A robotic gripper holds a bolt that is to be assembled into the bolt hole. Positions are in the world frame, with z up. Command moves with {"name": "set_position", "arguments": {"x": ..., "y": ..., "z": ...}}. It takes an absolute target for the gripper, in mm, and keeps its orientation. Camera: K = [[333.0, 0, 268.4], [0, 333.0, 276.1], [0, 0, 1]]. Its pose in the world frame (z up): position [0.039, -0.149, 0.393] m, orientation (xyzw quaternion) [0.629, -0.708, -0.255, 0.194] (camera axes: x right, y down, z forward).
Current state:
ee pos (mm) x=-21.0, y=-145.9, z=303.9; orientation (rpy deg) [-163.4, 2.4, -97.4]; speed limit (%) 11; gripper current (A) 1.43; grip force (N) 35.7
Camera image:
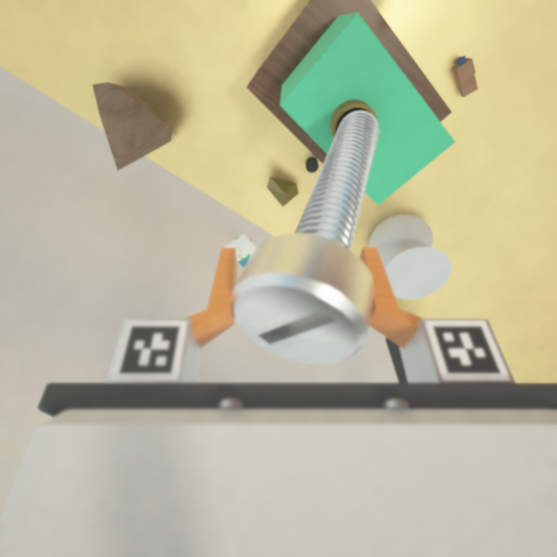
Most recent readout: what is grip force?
35.7 N
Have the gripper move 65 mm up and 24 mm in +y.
{"name": "set_position", "arguments": {"x": -21.0, "y": -121.9, "z": 368.9}}
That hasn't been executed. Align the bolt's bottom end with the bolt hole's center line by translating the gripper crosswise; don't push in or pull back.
{"name": "set_position", "arguments": {"x": -24.0, "y": -146.2, "z": 303.9}}
